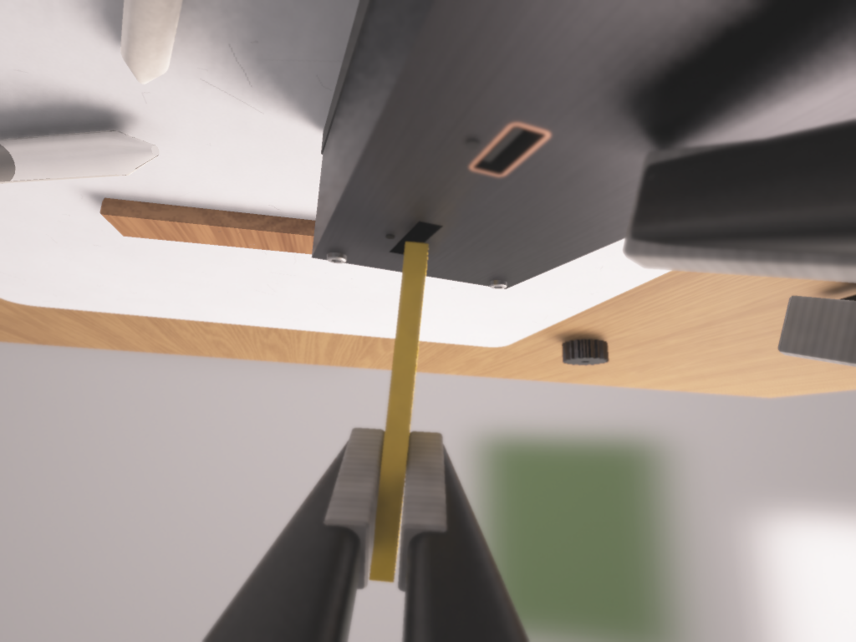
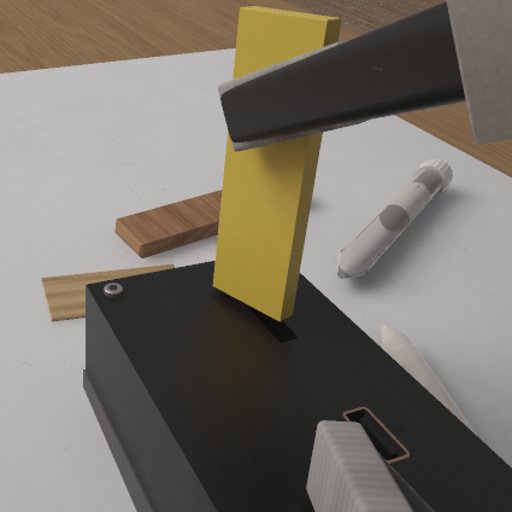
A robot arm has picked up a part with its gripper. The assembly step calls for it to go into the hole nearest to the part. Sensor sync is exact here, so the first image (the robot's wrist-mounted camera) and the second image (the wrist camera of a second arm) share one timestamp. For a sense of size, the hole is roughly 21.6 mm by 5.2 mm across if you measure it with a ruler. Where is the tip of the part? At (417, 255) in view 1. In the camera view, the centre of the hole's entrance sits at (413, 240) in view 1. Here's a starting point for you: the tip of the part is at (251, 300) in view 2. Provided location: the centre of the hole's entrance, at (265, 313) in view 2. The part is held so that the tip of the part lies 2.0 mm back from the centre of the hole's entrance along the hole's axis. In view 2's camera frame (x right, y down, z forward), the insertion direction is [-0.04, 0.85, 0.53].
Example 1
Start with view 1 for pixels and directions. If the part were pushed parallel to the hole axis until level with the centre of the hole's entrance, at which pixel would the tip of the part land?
(417, 246)
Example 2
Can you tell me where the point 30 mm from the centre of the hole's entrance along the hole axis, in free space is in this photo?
(404, 376)
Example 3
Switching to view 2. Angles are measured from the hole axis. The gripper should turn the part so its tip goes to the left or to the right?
So the tip goes to the left.
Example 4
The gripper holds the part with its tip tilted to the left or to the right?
The tip is tilted to the right.
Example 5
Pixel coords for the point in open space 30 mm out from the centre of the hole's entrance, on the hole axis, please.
(285, 203)
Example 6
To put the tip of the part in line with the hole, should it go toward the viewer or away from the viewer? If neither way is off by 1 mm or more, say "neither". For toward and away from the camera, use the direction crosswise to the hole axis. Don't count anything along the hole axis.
Toward
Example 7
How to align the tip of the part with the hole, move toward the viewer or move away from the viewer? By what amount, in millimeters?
Toward, 1.5 mm
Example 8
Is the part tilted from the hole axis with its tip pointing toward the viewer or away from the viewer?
Toward
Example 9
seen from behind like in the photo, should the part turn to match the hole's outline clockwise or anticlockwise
clockwise
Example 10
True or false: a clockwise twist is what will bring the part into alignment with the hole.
True
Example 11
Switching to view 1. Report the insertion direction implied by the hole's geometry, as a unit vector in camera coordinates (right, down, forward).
[0.06, -0.98, 0.19]
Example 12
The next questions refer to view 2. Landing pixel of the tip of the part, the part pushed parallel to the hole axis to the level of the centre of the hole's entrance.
(250, 307)
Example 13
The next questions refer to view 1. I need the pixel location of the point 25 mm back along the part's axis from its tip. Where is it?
(405, 364)
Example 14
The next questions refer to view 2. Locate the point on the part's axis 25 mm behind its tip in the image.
(263, 206)
